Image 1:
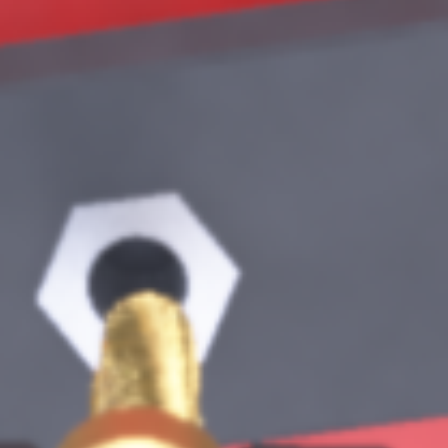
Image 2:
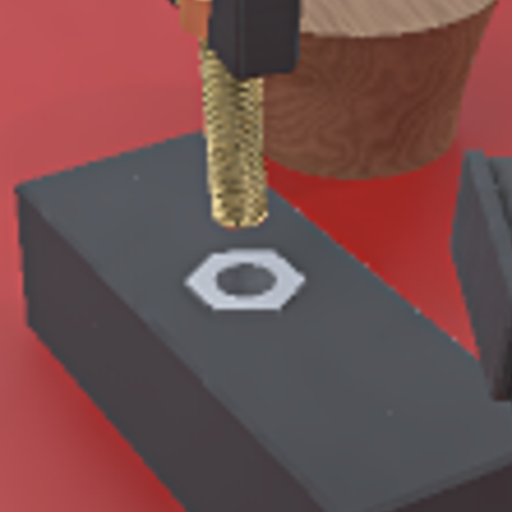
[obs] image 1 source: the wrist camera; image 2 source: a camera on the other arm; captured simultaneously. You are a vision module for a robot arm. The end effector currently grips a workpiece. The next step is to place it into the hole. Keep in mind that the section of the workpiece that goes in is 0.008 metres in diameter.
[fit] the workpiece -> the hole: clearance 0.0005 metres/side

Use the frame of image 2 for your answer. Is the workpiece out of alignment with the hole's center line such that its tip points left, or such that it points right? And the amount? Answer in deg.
right, 3°
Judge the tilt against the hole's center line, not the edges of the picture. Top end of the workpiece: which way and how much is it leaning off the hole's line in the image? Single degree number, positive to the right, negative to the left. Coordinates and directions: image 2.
-3°
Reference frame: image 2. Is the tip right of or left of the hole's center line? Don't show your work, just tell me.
left
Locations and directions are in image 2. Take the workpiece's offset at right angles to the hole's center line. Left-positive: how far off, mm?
1 mm
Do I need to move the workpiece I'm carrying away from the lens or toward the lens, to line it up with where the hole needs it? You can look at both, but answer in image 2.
I need to move it away from the lens.
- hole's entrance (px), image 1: (137,286)
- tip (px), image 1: (149,339)
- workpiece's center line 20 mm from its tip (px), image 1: (143,432)
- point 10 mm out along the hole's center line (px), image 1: (135,317)
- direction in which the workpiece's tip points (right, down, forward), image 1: [0.03, -0.28, 0.96]
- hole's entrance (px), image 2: (245,280)
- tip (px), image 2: (239,215)
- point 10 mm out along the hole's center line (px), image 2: (245,222)
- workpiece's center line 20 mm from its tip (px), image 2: (231,90)
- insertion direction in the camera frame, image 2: [0.06, 0.84, 0.54]
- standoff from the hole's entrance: 12 mm
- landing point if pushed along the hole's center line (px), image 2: (240,285)
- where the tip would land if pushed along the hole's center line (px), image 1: (150,300)
